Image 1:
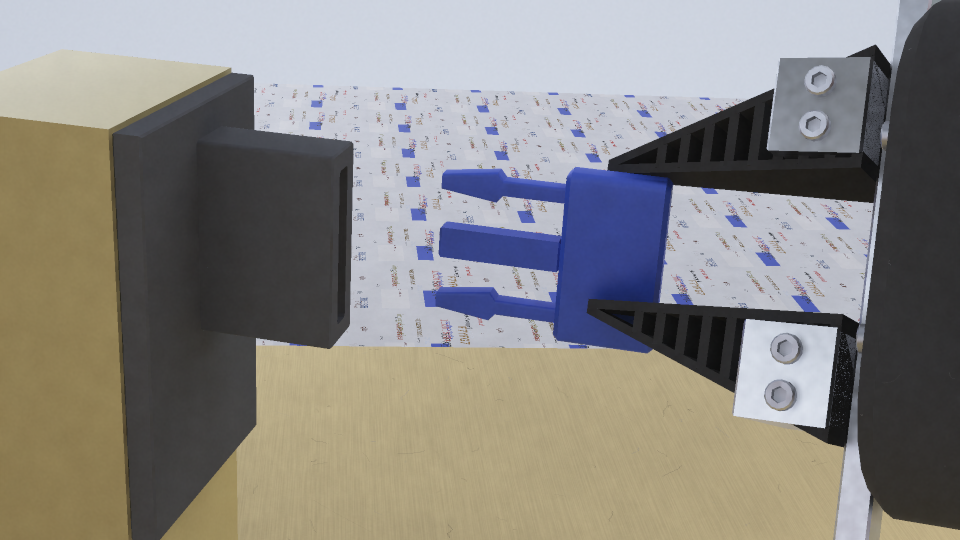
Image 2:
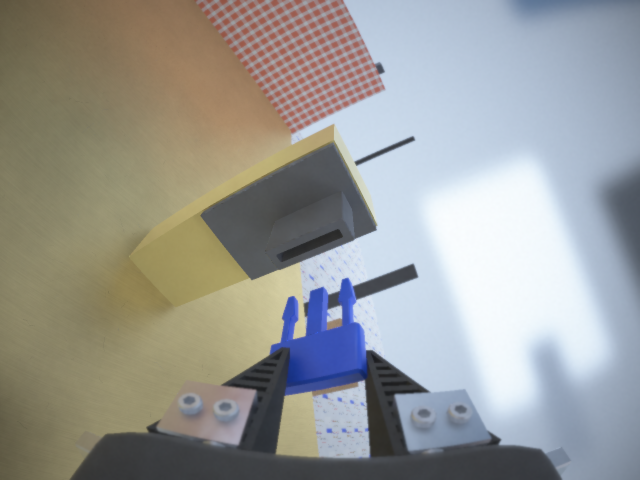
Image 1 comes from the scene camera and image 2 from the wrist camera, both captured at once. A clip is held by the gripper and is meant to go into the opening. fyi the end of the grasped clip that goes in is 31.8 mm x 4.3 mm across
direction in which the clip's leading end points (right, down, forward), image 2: [0.04, -0.55, 0.83]
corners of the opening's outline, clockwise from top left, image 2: (275, 255), (338, 228), (343, 236), (281, 262)
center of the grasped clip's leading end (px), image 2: (319, 291)
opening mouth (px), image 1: (342, 246)
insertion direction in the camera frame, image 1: [-0.97, -0.13, 0.19]
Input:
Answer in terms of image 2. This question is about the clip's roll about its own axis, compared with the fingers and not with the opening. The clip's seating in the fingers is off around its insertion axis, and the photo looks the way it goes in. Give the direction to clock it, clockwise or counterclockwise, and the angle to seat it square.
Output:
clockwise, 27°
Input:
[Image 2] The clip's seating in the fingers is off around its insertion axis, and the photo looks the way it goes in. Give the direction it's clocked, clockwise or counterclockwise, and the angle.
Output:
counterclockwise, 27°
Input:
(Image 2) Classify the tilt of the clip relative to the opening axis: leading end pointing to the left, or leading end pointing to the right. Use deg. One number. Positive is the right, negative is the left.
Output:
0
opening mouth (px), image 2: (308, 246)
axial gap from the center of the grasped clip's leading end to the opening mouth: 17.2 mm
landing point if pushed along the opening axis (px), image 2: (320, 265)
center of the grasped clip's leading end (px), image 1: (441, 238)
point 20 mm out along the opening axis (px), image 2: (304, 275)
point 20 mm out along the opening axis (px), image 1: (439, 259)
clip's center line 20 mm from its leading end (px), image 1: (536, 251)
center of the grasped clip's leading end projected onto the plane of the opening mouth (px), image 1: (361, 228)
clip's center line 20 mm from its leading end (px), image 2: (316, 327)
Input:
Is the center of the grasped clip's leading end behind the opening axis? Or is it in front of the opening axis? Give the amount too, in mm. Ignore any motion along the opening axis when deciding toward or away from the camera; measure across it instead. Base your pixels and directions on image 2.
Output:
10.5 mm behind
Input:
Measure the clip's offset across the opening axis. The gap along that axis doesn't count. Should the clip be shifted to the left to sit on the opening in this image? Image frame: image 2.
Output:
Yes
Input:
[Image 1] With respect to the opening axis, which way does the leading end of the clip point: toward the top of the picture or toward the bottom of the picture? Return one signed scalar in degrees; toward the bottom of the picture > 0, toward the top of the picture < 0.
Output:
0
